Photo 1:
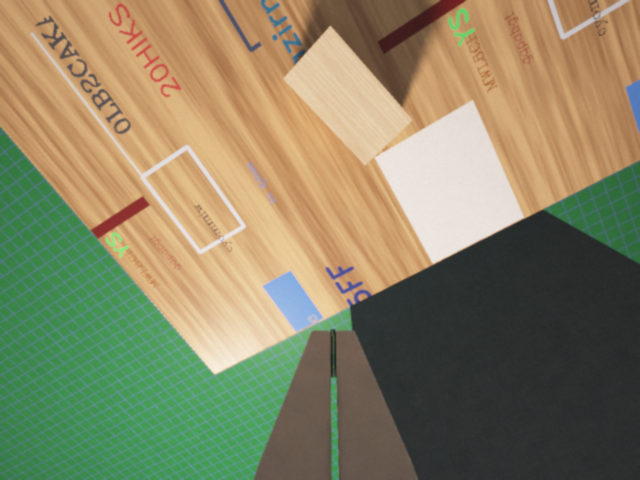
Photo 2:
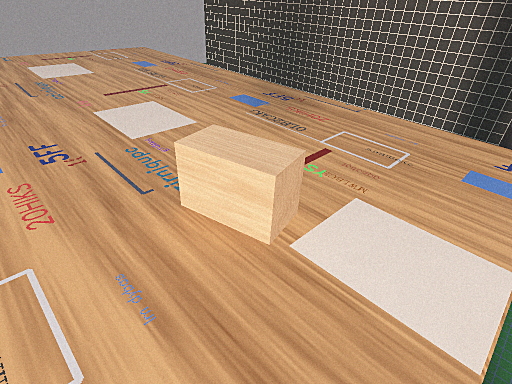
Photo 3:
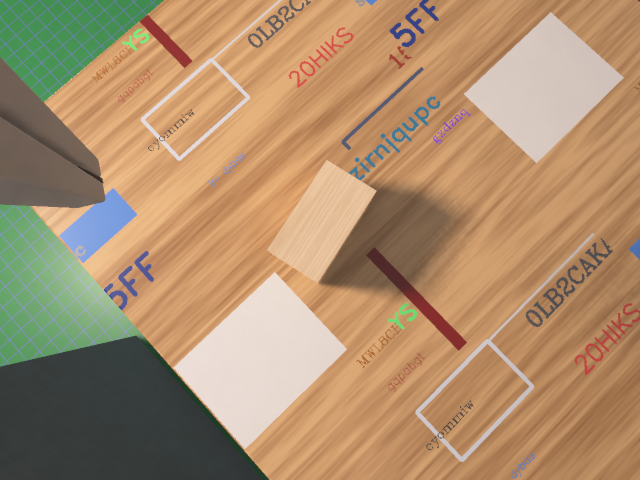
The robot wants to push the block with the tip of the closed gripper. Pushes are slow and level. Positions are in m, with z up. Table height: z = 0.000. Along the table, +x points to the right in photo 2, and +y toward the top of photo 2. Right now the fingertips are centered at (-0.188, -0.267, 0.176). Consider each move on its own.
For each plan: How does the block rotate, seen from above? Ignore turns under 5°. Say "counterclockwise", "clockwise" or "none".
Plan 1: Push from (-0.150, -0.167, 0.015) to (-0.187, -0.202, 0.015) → clockwise
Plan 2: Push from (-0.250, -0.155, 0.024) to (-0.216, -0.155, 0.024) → clockwise
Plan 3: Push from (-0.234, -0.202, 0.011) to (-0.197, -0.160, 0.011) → clockwise
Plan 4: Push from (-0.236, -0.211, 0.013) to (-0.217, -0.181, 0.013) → clockwise
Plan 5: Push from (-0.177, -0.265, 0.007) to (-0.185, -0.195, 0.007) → counterclockwise
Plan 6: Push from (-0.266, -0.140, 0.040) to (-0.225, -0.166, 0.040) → none
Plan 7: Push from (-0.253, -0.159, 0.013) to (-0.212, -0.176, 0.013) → none
